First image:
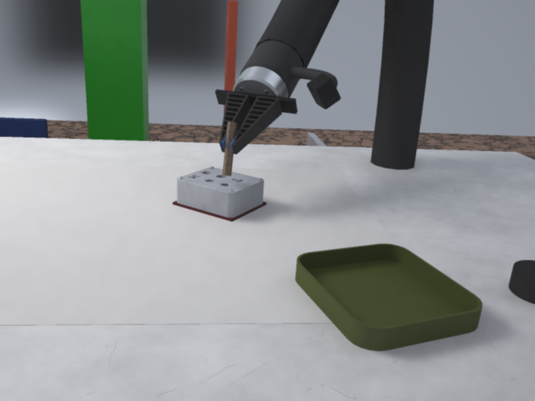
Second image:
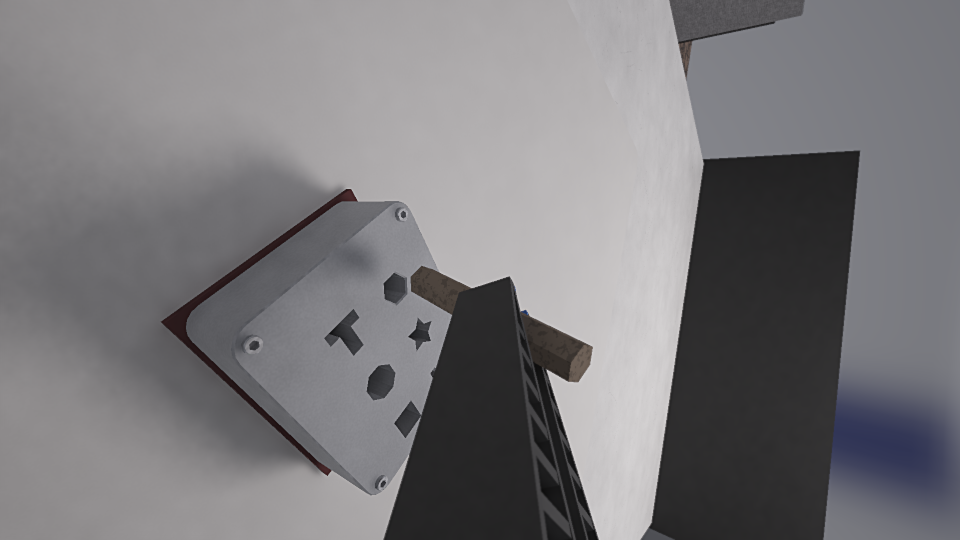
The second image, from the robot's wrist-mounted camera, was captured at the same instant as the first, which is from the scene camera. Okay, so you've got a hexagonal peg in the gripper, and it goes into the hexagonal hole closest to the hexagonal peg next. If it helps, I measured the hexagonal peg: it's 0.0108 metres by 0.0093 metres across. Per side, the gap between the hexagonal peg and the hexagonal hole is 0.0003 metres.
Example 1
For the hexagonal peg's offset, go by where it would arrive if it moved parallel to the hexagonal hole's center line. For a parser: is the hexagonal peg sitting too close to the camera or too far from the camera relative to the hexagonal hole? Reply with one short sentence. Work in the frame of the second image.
It is too close to the camera.
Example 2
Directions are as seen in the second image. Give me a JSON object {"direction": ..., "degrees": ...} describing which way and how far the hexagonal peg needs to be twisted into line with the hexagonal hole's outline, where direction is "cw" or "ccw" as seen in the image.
{"direction": "cw", "degrees": 9}
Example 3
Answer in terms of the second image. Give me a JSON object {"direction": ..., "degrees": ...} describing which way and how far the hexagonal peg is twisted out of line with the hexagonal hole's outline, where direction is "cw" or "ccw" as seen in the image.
{"direction": "ccw", "degrees": 9}
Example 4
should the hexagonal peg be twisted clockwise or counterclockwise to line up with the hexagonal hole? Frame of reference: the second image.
clockwise
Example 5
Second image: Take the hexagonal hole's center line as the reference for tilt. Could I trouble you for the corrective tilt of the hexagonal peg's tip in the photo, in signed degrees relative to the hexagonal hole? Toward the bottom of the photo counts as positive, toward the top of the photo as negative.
+13°
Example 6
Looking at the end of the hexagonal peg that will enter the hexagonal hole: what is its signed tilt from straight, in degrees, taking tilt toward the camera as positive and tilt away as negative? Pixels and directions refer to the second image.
-6°
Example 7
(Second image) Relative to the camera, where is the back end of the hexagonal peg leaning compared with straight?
Toward the camera
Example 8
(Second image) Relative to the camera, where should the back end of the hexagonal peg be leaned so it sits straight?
Away from the camera
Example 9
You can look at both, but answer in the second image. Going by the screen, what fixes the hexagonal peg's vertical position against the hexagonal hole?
Bring it lower
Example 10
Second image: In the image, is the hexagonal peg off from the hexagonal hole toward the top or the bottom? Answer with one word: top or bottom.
top
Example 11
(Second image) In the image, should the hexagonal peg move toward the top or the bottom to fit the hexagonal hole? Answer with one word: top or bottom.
bottom
